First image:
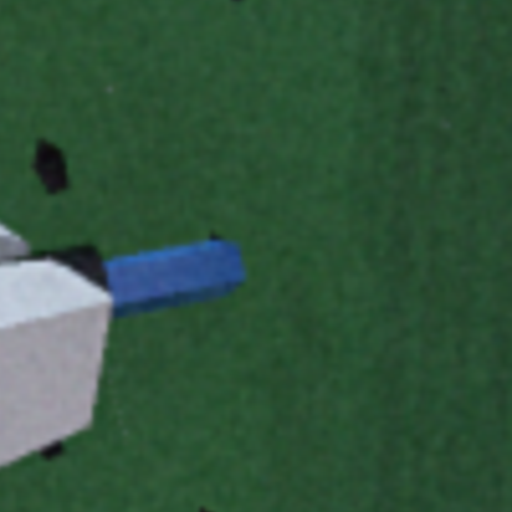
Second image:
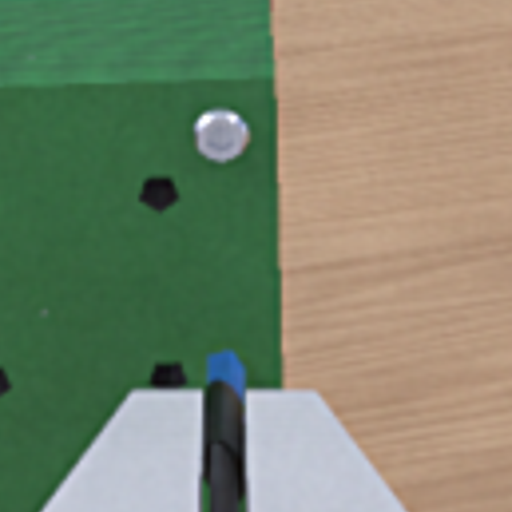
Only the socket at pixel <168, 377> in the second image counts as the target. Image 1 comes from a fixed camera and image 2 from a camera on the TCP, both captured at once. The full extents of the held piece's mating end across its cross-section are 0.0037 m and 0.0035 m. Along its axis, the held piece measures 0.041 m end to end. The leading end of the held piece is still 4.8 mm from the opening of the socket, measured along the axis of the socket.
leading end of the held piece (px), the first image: (226, 266)
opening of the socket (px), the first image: (223, 263)
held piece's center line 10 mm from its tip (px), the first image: (108, 289)
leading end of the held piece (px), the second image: (224, 366)
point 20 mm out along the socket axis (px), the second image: (164, 483)
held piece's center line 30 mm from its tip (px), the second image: (224, 490)
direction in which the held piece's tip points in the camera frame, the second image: [0.00, -0.26, 0.97]
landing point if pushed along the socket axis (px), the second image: (223, 343)
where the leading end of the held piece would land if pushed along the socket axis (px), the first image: (283, 244)
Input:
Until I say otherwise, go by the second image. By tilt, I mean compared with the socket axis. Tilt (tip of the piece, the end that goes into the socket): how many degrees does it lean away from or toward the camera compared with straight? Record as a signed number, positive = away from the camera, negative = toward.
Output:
9°
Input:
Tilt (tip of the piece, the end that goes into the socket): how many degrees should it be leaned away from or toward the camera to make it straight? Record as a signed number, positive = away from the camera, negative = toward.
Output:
-9°
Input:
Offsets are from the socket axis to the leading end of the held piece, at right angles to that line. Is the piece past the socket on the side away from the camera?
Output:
No
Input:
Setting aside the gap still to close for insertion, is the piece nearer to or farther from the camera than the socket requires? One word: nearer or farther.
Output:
nearer
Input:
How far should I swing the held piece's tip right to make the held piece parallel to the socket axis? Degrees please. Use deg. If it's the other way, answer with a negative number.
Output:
-1
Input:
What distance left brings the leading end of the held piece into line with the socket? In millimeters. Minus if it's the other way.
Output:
5.6
